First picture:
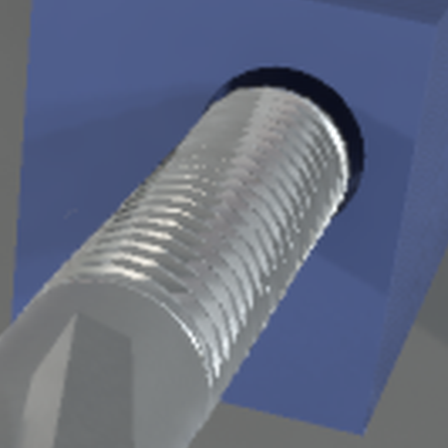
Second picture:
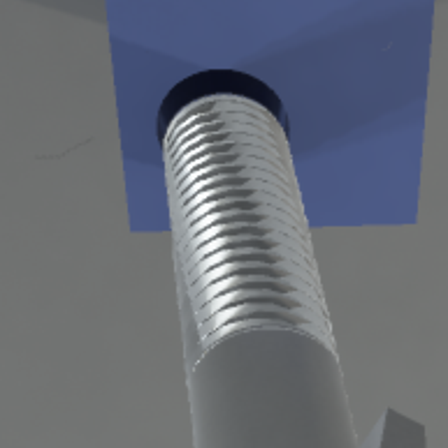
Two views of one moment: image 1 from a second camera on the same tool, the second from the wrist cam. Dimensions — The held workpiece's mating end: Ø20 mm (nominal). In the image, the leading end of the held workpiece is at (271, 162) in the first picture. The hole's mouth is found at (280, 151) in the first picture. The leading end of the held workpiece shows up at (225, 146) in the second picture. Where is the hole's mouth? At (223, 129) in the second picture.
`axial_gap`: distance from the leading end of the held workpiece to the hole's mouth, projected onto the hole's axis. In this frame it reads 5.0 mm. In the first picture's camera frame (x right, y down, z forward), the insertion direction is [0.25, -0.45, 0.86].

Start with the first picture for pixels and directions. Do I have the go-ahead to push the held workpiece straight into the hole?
Yes. It's lined up and straight, so guide it straight in.
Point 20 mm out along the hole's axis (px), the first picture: (237, 207)
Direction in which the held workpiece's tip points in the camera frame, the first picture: [0.25, -0.45, 0.86]
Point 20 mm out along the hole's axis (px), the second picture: (234, 195)
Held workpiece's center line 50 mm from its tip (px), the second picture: (258, 336)
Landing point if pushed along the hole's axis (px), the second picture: (223, 131)
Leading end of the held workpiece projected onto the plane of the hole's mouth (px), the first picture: (281, 149)
